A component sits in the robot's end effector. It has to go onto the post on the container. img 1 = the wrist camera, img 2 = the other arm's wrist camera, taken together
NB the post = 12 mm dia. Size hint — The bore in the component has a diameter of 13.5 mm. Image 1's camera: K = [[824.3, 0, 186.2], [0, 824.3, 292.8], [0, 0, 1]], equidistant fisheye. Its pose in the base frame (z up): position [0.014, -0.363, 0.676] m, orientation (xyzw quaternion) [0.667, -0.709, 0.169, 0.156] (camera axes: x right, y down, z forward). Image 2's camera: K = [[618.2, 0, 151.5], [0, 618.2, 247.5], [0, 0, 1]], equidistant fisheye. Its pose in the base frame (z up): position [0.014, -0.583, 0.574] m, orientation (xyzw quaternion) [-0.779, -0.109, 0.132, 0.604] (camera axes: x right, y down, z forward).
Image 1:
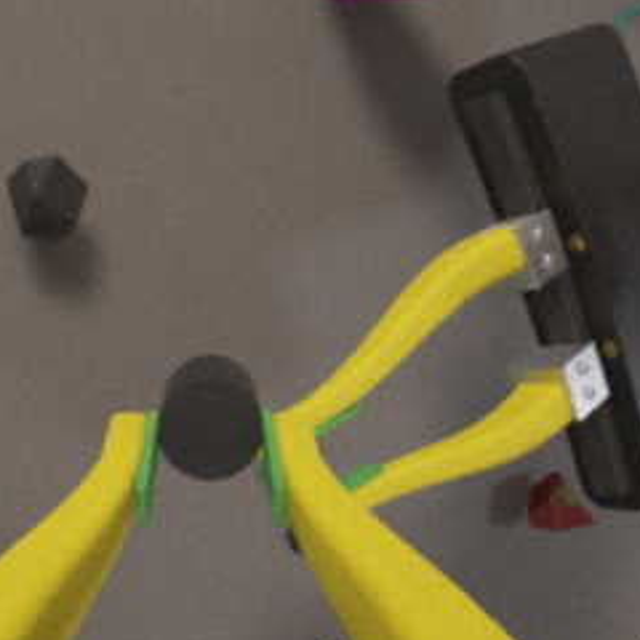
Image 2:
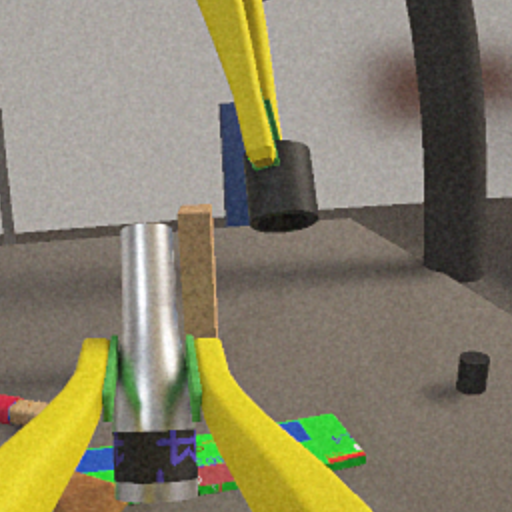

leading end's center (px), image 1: (210, 400)
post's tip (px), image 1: (310, 535)
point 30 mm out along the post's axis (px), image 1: (330, 609)
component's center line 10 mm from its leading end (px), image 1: (210, 416)
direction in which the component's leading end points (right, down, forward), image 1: [0.03, -0.14, 0.99]
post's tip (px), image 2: (146, 230)
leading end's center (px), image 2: (284, 222)
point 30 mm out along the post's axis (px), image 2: (141, 114)
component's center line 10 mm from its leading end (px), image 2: (280, 185)
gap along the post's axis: 3.0 mm
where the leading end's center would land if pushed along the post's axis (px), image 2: (285, 234)
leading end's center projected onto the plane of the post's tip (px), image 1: (210, 396)
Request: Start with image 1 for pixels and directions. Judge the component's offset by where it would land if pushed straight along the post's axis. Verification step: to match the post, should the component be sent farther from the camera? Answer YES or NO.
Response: YES
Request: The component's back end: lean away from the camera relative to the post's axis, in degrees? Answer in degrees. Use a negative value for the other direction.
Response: 0
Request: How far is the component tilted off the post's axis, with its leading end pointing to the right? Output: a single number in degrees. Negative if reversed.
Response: 0
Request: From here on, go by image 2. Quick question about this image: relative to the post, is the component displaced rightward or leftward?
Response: It's displaced rightward.
